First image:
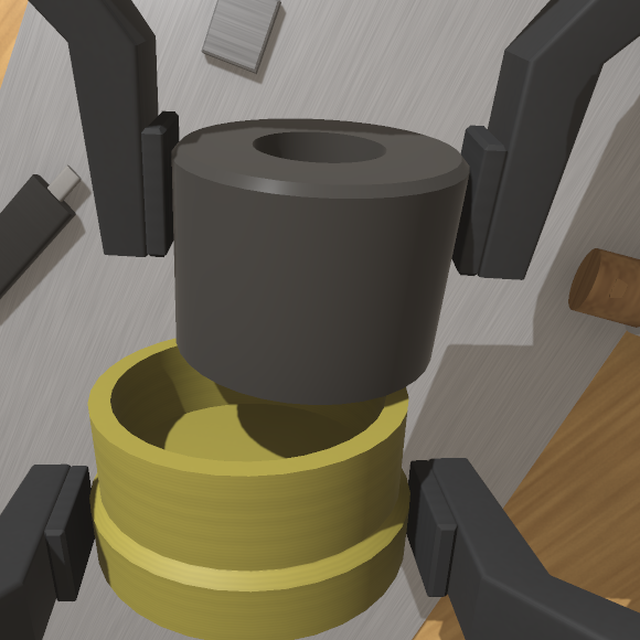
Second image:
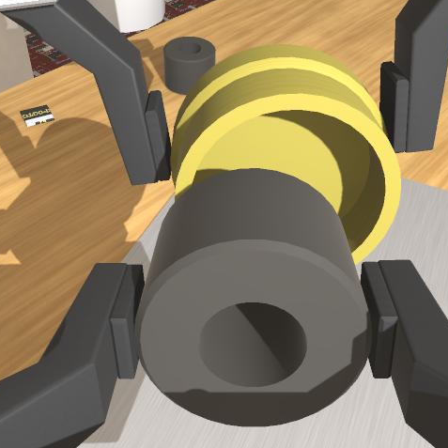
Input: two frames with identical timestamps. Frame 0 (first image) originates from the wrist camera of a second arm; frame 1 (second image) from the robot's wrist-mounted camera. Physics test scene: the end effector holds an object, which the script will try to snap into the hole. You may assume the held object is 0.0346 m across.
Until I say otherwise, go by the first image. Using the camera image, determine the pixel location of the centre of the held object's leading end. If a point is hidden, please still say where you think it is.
(302, 335)

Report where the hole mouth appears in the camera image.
(247, 387)

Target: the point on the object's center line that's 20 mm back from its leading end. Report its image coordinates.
(315, 188)

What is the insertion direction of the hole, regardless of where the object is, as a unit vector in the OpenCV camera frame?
[0.02, 0.88, 0.47]

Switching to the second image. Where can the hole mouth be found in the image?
(287, 201)

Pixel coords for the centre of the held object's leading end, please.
(251, 255)

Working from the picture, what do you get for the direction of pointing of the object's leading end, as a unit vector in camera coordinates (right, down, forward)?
[0.03, -0.46, 0.89]

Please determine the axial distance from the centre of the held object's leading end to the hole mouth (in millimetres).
3.6 mm

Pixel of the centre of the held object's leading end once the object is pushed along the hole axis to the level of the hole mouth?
(250, 244)

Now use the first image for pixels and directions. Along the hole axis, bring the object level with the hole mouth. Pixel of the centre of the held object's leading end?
(301, 359)

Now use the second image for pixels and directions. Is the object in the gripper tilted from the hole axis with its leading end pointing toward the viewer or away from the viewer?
Away

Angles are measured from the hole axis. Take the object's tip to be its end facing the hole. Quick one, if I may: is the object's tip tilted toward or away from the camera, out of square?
Away

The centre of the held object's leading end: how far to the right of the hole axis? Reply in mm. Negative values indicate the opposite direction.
-8.1

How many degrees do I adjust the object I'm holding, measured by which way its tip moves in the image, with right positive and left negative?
-3°

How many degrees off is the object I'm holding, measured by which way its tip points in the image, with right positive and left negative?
3°

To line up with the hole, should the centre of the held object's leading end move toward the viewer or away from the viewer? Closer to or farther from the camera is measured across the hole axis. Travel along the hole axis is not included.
Toward

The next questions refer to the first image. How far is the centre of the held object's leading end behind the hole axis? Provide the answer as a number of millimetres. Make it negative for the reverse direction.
8.7

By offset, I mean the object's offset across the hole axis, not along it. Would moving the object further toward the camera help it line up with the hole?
Yes
